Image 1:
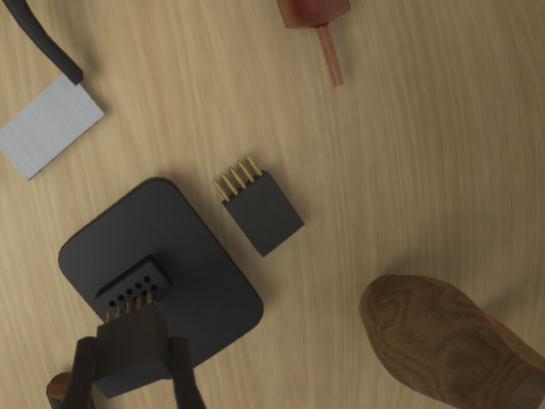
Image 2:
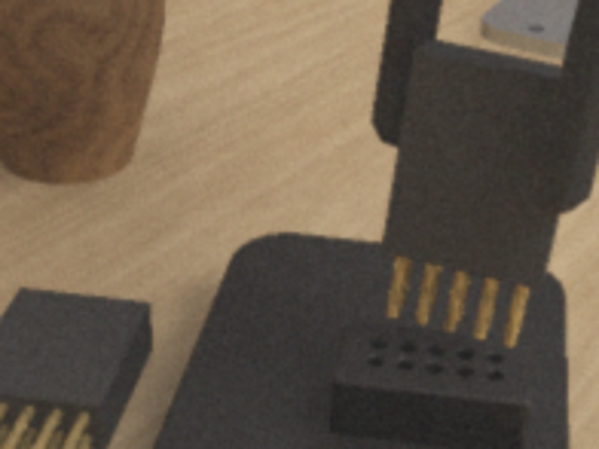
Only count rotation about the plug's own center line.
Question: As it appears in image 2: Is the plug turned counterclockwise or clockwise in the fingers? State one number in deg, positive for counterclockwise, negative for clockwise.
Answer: 30
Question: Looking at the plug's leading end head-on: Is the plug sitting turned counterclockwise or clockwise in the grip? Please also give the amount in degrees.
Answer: 30° clockwise
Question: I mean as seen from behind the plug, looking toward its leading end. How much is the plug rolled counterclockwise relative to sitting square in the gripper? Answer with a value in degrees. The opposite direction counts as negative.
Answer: 30
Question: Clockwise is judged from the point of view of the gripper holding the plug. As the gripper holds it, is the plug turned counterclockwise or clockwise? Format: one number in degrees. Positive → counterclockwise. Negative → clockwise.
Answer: 30
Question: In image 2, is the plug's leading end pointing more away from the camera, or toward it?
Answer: away
